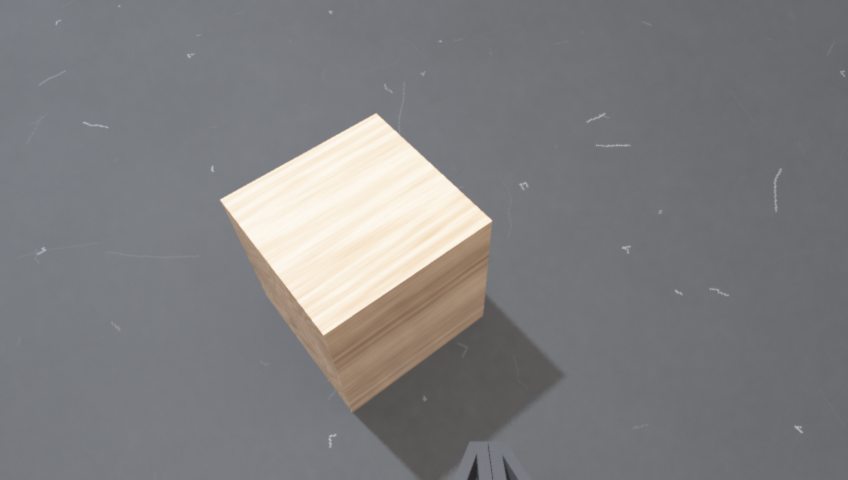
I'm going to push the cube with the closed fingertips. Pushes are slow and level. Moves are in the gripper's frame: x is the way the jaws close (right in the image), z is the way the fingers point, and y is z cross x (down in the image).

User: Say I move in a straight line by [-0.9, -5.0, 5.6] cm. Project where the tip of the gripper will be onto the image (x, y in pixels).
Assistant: [449, 216]

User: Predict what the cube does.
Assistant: It slides, and turns counterclockwise by about 30° (seen from above).

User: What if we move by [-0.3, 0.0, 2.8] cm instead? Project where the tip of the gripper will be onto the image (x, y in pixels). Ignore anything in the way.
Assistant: [472, 398]

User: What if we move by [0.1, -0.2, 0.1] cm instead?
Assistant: [489, 442]

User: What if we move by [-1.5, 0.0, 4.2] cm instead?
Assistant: [433, 376]

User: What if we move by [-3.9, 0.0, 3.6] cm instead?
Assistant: [355, 385]

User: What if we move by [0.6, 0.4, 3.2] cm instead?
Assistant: [500, 403]

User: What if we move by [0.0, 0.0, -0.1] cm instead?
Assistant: [487, 454]
